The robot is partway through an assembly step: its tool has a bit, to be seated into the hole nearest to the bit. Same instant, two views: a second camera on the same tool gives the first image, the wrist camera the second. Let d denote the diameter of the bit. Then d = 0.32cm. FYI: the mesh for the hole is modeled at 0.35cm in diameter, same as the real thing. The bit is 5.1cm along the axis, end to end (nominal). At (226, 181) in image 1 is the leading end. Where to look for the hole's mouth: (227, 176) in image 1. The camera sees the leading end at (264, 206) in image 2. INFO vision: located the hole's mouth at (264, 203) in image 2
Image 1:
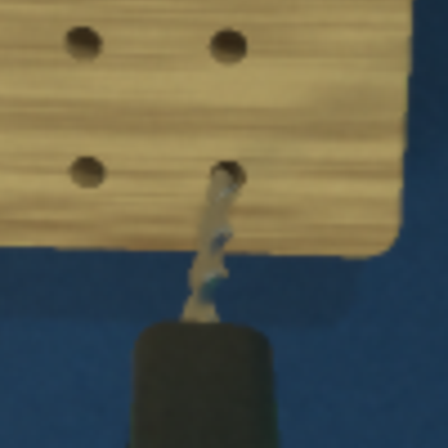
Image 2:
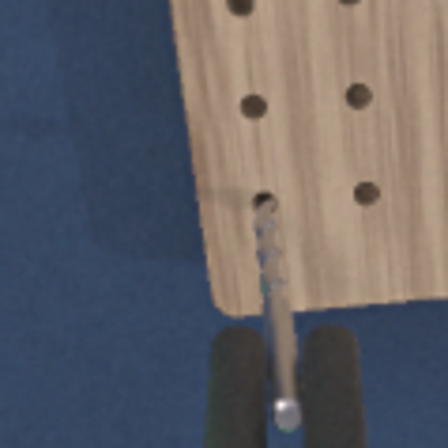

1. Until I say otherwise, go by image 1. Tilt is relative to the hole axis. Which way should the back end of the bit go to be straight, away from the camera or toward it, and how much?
Away from the camera, 3 degrees.
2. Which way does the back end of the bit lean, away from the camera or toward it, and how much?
Toward the camera, 3 degrees.
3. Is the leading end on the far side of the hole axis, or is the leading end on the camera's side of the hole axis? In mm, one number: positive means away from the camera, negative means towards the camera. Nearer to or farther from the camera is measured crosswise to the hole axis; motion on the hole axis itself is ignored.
-0.1
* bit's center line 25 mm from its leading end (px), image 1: (202, 313)
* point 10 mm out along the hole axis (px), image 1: (221, 229)
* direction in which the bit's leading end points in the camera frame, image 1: [0.10, -0.47, 0.88]
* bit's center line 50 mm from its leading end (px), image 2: (288, 414)
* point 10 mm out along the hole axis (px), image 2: (264, 237)
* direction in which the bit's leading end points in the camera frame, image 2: [-0.05, -0.43, 0.90]
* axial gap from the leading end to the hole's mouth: 1.2 mm
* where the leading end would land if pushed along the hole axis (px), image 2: (265, 203)
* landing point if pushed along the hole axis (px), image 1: (226, 176)
